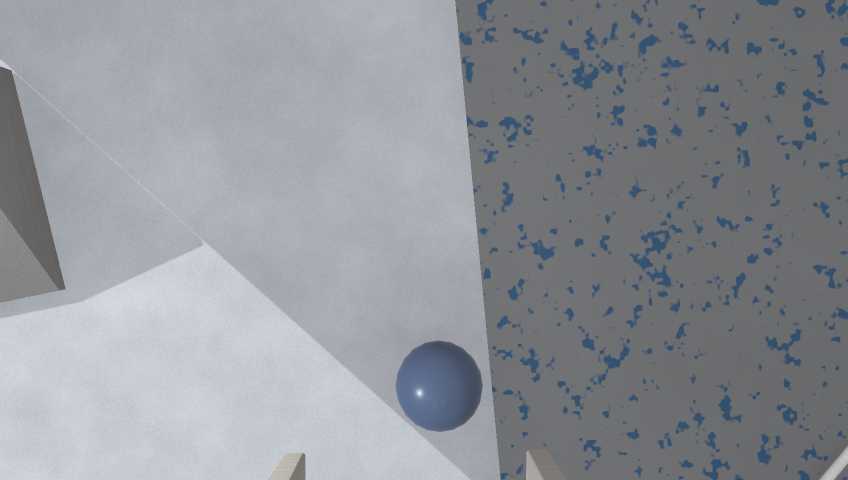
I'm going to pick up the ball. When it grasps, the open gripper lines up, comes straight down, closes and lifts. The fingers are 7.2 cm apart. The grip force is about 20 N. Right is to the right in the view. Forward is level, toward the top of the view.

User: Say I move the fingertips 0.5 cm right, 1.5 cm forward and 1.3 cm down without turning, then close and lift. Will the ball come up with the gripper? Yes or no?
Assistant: Yes
